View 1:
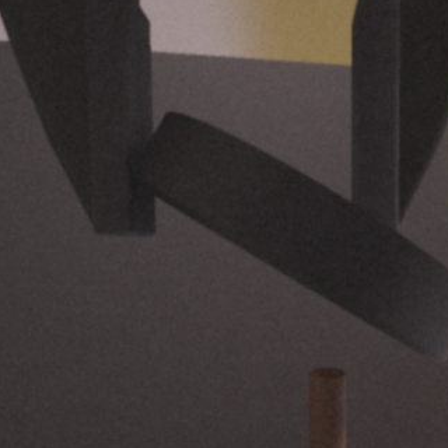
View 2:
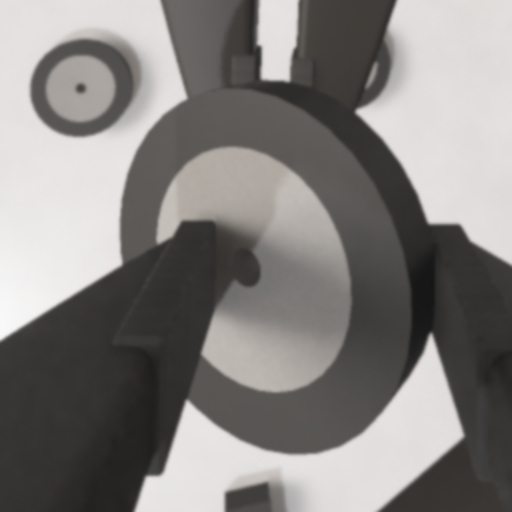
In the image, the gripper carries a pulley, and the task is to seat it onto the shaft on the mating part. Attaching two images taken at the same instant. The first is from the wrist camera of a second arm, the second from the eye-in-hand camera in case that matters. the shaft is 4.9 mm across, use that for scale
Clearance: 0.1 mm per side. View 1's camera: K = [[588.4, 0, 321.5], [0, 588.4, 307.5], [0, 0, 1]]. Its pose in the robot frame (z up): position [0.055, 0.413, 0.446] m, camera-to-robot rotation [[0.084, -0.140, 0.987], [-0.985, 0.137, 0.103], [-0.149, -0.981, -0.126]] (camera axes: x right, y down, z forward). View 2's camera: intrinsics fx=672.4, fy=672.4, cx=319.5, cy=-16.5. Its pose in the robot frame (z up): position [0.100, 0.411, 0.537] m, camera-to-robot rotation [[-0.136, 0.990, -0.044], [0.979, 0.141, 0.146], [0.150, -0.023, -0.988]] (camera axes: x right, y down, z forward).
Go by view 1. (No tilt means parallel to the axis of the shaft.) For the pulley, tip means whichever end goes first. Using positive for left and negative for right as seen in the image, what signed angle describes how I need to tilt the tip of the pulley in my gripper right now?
-31°

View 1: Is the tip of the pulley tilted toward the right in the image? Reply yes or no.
no

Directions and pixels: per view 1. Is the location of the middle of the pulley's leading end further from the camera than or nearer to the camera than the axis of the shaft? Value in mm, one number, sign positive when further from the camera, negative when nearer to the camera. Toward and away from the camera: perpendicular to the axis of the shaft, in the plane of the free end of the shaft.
3.0

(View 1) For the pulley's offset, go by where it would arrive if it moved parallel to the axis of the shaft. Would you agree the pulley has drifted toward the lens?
No

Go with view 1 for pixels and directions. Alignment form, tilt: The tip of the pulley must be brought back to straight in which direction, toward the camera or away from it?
The tip must be brought back 5° away from the camera.

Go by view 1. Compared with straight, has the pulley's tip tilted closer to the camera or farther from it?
Closer to the camera.

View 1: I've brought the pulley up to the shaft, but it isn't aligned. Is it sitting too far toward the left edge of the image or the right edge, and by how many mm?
The left edge, 5.0 mm

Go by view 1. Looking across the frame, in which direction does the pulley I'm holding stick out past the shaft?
To the left.

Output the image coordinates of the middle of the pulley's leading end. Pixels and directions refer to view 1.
(289, 274)

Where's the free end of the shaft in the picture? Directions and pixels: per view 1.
(327, 371)

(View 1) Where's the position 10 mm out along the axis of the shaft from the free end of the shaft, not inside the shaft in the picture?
(327, 295)

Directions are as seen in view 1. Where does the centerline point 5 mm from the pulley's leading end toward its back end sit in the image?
(308, 242)

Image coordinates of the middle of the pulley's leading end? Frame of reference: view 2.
(284, 242)

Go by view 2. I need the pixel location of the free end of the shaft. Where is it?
(257, 196)

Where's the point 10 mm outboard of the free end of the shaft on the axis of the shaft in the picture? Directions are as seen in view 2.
(251, 215)

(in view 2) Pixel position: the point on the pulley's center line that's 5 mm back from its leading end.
(263, 256)

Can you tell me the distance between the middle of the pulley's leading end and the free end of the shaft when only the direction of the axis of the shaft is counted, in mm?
12.6

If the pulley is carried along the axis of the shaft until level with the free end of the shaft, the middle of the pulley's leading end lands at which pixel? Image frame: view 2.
(288, 216)

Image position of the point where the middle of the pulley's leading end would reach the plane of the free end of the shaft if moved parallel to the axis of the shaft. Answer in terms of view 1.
(290, 366)

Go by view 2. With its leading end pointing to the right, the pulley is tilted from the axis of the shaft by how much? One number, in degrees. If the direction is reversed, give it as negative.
29
